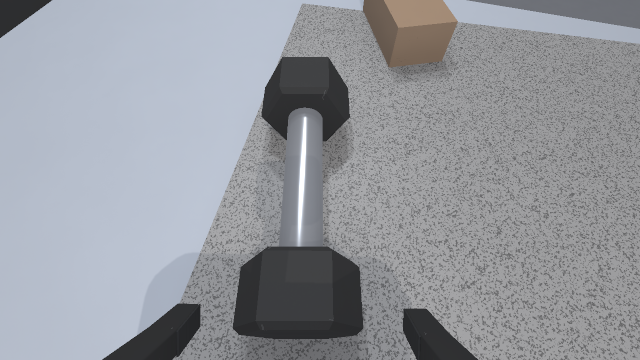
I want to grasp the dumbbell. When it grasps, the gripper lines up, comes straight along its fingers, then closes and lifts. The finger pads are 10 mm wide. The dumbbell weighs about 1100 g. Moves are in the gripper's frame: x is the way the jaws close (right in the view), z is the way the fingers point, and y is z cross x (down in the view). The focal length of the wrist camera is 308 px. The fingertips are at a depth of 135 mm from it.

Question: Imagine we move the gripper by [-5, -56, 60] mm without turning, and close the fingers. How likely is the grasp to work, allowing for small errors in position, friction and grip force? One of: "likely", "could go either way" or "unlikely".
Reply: likely
